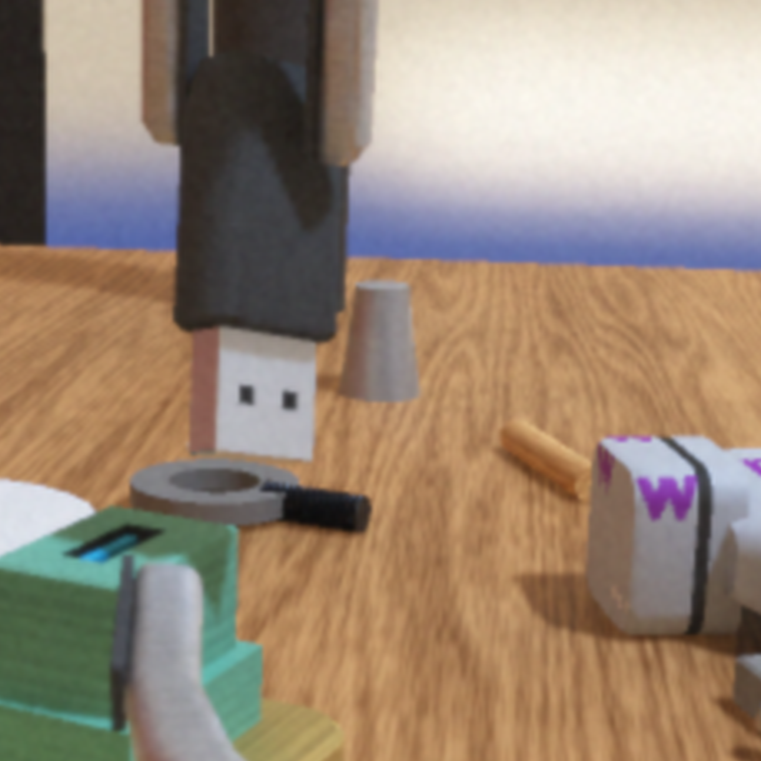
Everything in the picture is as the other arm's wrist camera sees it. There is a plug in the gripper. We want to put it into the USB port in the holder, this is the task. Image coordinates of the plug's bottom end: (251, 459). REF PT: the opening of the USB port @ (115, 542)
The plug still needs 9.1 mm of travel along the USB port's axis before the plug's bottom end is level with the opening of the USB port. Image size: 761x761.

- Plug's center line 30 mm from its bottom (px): (261, 151)
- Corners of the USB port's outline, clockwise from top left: (59, 555), (126, 523), (168, 530), (103, 563)
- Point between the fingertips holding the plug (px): (253, 151)
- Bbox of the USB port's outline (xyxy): [59, 523, 168, 563]
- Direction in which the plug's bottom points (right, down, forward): [-0.04, 0.99, -0.12]
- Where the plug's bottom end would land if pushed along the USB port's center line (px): (249, 550)
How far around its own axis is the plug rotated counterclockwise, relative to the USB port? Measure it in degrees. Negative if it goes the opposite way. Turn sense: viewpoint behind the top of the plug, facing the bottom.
-24
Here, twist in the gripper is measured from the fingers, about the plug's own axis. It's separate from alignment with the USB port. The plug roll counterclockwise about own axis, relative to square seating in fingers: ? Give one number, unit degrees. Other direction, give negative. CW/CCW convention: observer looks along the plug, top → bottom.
-29
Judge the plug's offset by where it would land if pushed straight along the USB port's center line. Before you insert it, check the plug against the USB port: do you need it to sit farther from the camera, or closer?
Farther
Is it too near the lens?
Yes
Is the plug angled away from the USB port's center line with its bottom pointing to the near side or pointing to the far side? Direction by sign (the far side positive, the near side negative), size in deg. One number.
-20
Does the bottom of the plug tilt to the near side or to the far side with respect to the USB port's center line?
Near side
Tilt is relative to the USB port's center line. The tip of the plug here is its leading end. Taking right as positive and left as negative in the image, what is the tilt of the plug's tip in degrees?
-2°
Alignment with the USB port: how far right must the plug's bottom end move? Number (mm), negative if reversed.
-13.0
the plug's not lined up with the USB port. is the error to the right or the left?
to the right
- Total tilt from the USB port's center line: 20 degrees
